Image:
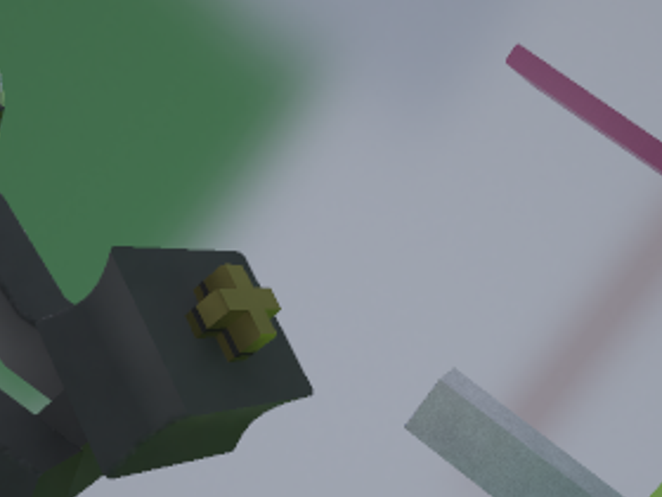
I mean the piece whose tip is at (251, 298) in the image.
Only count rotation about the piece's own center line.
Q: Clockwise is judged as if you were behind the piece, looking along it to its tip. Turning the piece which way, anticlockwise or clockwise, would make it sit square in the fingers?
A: clockwise

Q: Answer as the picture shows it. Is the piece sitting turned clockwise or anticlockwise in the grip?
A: clockwise

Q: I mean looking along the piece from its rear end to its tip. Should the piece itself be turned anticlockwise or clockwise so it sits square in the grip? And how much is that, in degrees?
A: 15.0° clockwise
